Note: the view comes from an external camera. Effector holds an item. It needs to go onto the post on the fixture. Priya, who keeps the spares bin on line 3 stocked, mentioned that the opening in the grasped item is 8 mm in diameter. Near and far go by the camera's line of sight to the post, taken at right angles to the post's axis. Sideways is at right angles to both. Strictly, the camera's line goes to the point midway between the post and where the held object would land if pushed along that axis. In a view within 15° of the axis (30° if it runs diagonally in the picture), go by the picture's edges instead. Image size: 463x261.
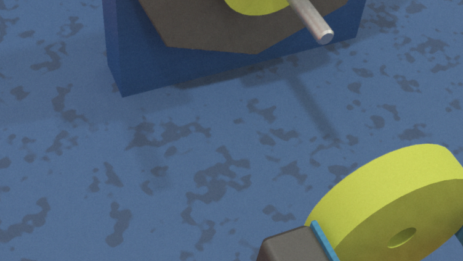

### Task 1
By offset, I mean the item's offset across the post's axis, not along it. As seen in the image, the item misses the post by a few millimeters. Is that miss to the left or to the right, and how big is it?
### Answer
To the left, 15 mm

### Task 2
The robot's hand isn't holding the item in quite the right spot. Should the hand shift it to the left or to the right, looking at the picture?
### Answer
It should shift it to the right.

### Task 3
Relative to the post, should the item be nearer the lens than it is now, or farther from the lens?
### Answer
Farther

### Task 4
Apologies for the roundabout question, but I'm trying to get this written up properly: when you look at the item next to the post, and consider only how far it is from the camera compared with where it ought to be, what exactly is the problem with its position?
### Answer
It's too close to the camera

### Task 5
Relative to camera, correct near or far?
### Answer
Far
